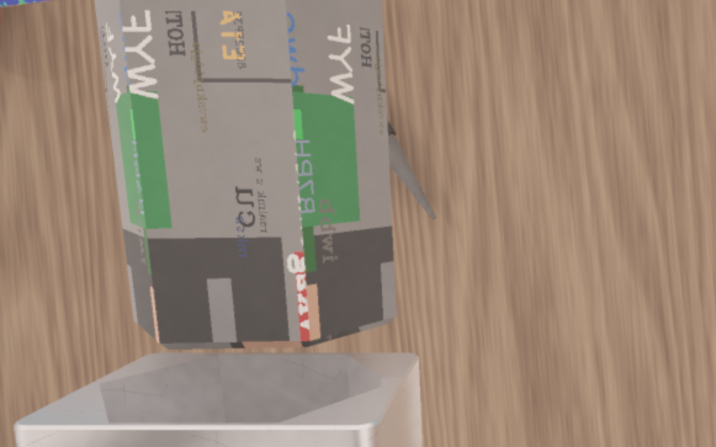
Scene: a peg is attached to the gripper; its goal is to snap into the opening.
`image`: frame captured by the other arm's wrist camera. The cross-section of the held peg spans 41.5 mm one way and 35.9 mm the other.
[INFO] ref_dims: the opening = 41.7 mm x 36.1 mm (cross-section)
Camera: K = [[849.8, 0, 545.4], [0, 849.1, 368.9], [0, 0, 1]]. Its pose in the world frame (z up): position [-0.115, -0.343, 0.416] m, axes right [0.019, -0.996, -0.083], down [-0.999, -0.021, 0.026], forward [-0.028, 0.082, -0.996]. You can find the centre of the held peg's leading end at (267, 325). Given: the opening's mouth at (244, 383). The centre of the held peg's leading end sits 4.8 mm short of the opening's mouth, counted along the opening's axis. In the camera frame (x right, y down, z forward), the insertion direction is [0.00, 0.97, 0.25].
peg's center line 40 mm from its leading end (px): (245, 64)
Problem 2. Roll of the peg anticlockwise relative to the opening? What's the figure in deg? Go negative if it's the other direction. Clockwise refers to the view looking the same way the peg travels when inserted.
4
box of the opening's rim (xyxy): [99, 354, 384, 422]
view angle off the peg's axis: 79 degrees
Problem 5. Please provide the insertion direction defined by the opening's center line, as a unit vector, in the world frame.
[-0.97, 0.00, -0.22]
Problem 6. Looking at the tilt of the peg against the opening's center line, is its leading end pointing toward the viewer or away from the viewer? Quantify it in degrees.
0 degrees
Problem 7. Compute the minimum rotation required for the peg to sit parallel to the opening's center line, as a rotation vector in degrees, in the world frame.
[0, 0, 0]
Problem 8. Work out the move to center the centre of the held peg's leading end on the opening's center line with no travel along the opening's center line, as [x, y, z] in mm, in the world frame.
[-3.9, -3.5, 16.9]
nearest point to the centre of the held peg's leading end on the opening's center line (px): (241, 350)
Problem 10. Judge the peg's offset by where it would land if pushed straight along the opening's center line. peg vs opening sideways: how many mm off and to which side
4 mm, right
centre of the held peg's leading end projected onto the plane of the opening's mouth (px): (269, 354)
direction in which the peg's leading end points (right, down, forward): [0.00, 0.97, 0.24]
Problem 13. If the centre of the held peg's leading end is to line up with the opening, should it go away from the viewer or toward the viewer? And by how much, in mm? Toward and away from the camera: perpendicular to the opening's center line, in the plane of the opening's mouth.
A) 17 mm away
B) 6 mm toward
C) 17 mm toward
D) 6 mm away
C
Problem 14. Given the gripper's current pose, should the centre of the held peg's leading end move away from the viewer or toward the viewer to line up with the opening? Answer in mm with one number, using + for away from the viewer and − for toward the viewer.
-17
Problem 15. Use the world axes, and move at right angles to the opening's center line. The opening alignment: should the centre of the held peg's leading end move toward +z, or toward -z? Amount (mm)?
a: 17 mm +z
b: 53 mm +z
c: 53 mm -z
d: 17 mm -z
a
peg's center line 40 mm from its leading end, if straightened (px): (245, 64)
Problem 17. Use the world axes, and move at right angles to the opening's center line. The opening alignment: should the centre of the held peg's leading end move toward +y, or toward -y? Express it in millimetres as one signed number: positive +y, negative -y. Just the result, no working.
-3
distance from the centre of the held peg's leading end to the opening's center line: 18 mm
